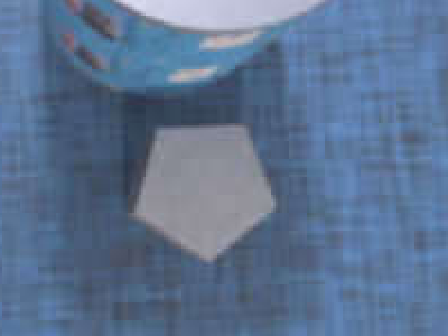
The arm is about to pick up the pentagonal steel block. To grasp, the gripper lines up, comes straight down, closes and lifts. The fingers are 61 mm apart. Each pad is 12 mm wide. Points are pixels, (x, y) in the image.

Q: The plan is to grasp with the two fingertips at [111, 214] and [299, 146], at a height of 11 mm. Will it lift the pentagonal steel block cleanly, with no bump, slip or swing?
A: Yes
